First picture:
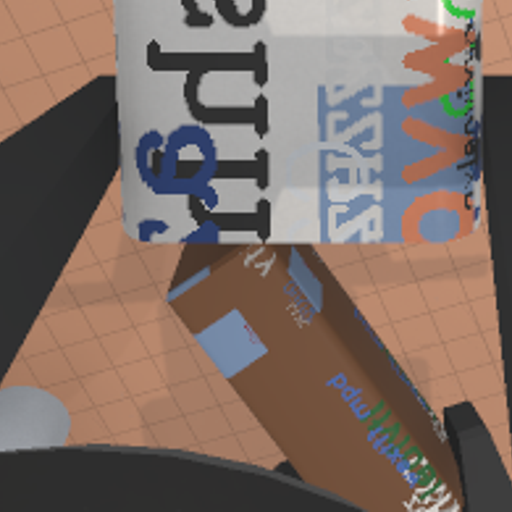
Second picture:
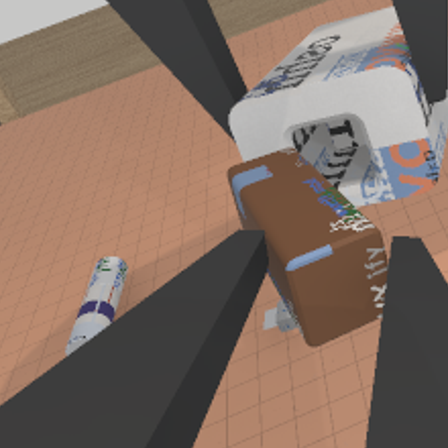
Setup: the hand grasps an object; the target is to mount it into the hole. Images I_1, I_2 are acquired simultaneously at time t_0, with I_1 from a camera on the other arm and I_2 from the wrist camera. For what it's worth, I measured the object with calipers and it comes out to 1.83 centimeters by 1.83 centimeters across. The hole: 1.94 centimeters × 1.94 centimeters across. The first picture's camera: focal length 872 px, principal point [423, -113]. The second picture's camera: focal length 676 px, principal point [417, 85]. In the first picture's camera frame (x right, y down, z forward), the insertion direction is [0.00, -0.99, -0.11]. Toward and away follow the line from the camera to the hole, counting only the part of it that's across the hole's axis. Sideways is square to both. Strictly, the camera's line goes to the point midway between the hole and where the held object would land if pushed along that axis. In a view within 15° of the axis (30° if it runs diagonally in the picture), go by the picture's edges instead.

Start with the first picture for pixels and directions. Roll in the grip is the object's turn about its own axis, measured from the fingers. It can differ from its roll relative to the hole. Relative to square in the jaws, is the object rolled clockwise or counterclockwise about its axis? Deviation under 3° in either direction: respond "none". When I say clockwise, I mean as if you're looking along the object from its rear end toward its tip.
Counterclockwise
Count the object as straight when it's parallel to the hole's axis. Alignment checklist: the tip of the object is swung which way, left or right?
left
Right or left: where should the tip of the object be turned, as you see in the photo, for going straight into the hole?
right
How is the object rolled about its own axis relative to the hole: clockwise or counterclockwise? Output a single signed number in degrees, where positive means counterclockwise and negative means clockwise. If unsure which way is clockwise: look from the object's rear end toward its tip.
-6
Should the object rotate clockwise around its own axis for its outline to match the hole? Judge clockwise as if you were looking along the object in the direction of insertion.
No
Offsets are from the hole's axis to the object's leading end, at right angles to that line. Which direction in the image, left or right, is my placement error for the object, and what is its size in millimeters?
Left, 14.4 mm
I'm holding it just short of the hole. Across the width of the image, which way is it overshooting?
To the left.
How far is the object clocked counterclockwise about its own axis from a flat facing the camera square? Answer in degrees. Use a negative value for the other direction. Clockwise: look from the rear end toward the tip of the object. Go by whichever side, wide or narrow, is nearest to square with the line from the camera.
22
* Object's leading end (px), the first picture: [219, 238]
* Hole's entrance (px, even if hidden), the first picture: [307, 174]
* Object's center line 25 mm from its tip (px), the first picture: [306, 355]
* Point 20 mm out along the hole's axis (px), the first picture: [309, 291]
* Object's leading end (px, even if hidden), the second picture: [269, 188]
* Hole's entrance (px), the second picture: [332, 158]
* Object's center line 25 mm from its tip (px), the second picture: [295, 223]
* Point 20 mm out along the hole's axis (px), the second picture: [312, 194]
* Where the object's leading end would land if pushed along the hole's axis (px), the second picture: [282, 169]
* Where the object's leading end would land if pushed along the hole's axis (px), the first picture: [217, 174]
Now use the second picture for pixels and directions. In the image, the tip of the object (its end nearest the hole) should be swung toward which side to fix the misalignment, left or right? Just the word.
right
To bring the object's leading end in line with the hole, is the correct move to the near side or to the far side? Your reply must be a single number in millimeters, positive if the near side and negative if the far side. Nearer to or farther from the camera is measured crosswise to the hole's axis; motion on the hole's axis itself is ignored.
10.8
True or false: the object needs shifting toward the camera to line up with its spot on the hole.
True
